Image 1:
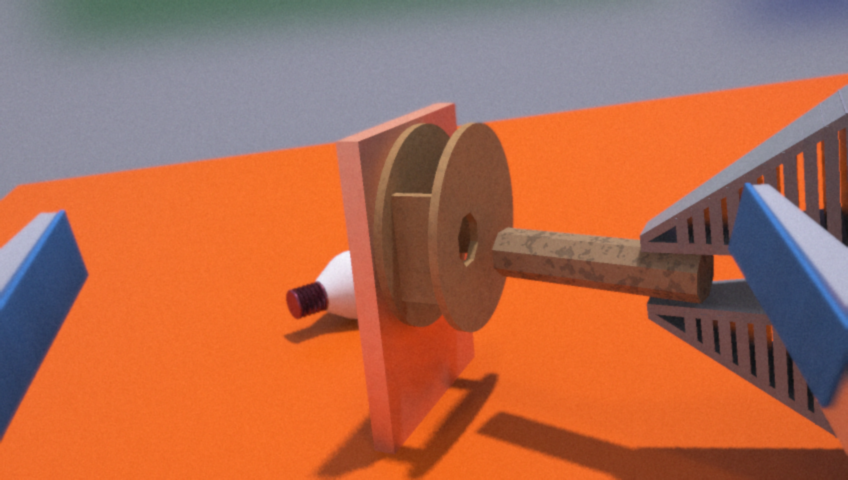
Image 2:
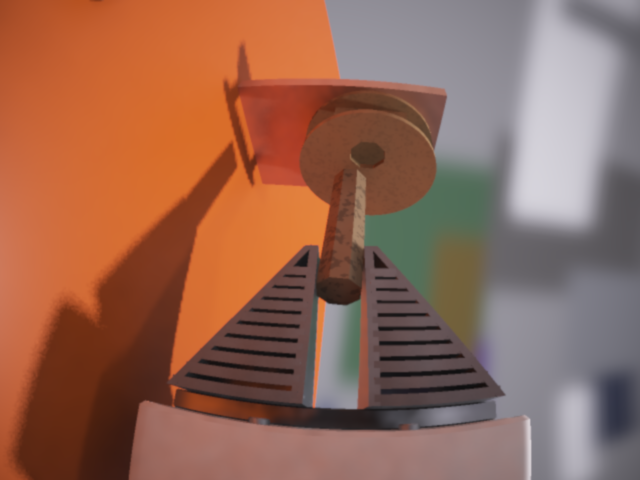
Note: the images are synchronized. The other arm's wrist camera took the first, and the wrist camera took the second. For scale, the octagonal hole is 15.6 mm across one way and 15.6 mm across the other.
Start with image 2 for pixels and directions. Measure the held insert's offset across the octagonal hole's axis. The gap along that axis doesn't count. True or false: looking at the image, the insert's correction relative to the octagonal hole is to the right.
True
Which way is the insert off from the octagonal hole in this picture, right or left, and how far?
Left, 7 mm
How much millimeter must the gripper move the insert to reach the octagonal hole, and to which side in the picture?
7 mm to the right
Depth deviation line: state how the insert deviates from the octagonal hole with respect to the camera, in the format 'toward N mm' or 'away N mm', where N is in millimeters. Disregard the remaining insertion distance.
away 11 mm
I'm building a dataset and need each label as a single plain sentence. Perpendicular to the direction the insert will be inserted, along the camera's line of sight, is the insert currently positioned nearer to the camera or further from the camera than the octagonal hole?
It is positioned further from the camera.
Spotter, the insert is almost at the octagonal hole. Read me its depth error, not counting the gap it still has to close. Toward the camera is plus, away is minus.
-11 mm
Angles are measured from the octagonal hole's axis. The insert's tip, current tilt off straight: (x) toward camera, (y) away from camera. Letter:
y
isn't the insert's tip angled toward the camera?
no
